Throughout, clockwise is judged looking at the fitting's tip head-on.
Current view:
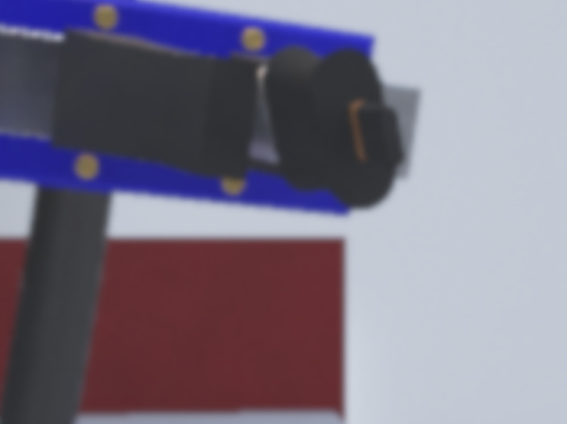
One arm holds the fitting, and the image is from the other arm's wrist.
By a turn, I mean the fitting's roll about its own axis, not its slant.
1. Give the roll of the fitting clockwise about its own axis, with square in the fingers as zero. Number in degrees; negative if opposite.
-20
